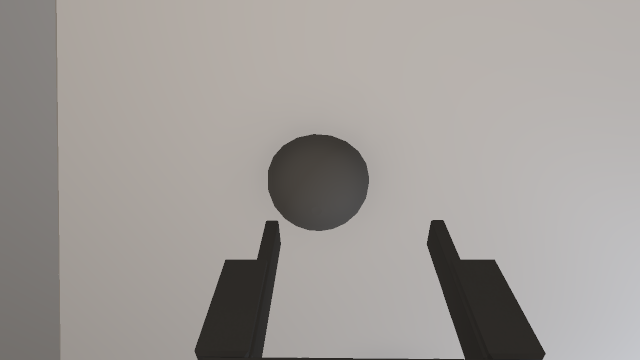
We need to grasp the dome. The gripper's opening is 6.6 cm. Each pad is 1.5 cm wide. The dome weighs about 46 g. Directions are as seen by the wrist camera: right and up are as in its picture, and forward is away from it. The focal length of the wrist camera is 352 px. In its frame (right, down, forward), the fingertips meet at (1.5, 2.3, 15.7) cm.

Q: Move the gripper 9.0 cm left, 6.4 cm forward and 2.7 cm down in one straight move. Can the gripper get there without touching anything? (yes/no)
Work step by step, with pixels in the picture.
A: Path of the gripper's tip: (353, 231) to (201, 258)
Height above the table: 7.6 cm to 3.8 cm
Nothing is in the way.
Answer: yes

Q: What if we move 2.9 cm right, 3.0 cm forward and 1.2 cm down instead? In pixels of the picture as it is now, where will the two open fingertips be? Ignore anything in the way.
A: (341, 245) and (465, 245)

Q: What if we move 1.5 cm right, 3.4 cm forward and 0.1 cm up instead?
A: (313, 221) and (435, 220)

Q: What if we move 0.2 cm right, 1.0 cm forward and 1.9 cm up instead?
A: (286, 187) and (425, 187)

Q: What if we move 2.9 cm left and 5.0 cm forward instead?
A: (240, 219) and (352, 218)
